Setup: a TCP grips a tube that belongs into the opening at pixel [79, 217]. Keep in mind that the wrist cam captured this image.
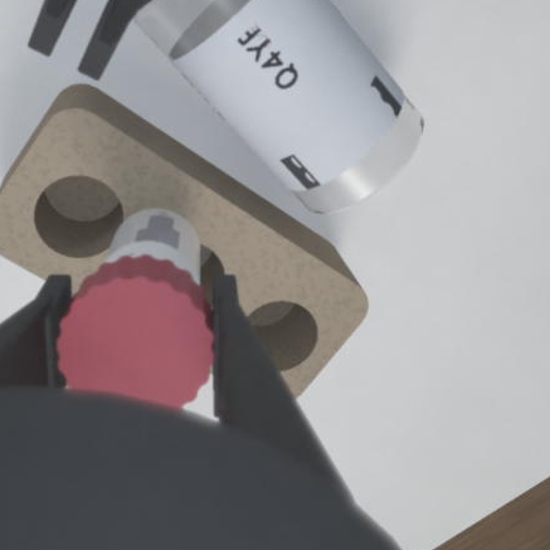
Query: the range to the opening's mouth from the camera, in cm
21.1 cm
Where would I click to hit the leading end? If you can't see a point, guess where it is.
[156, 250]
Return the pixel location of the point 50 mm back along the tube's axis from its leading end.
[141, 320]
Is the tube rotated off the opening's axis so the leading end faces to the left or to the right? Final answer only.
right
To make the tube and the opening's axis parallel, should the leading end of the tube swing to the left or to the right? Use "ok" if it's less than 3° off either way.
left
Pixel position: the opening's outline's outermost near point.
[78, 175]
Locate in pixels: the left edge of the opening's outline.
[33, 217]
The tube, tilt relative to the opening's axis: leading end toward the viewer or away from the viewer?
away
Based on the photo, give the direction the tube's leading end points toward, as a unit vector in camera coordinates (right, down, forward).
[0.00, -0.25, 0.97]
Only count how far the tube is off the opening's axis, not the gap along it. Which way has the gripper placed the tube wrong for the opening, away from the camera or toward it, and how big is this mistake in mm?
Away from the camera, 6.1 mm.
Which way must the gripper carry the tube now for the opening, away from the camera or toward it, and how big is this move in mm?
Toward the camera, 6.1 mm.
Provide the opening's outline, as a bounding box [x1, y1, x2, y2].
[34, 175, 123, 258]
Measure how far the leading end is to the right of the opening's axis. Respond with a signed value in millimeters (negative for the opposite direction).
21.3
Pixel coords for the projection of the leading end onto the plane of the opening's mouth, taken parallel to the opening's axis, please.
[155, 238]
